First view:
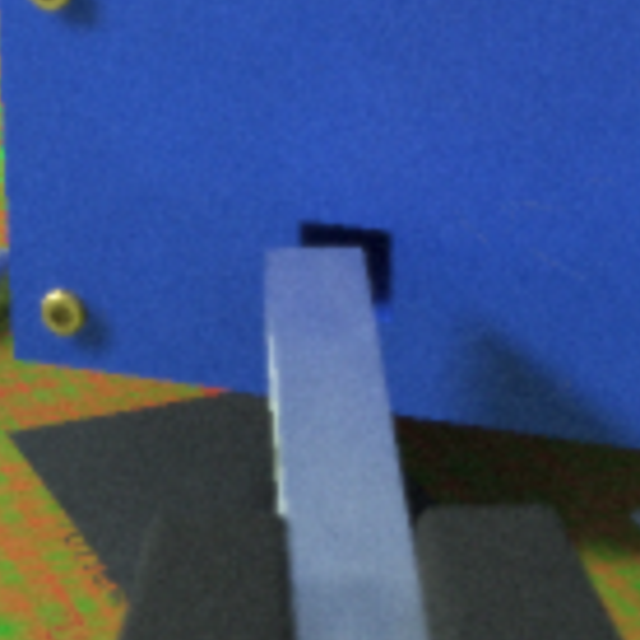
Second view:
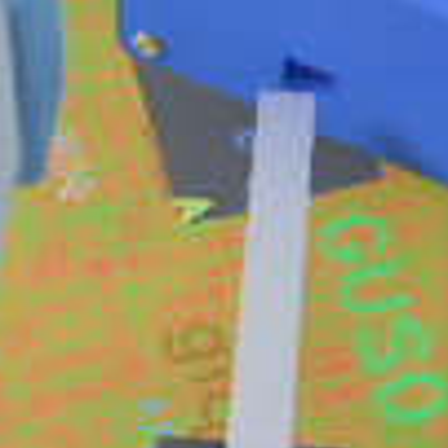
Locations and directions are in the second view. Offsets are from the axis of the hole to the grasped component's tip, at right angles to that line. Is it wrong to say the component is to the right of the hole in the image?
Yes
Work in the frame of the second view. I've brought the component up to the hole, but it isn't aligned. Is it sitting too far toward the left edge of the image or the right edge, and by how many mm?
The left edge, 1.0 mm
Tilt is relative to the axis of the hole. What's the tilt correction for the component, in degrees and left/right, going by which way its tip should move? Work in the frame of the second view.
20.8° right
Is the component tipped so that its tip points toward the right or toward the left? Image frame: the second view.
Its tip points toward the left.
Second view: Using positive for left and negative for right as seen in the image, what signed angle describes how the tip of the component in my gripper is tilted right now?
20.8°
